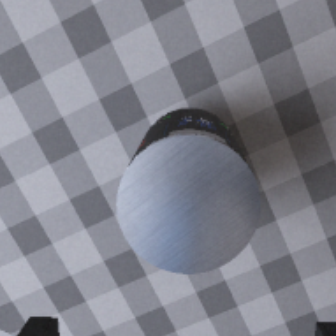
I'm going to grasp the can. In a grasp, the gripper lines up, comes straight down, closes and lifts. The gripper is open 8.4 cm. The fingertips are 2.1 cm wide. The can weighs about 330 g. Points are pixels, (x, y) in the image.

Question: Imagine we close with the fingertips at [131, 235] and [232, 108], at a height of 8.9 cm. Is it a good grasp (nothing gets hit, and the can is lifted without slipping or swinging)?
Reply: Yes
